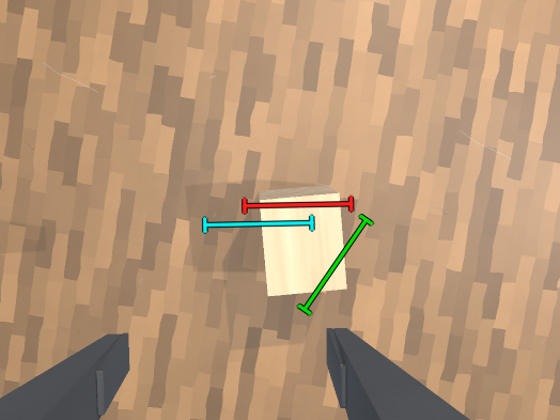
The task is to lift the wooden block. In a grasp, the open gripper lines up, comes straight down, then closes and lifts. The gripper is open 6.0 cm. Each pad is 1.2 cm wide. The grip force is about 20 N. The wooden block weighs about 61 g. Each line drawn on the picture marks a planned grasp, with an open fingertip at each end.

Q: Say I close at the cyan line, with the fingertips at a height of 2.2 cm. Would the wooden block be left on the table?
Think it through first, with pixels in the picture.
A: Open fingertips: [204, 225] and [311, 222]
Way in: a finger hits the wooden block at [320, 241].
Answer: Yes
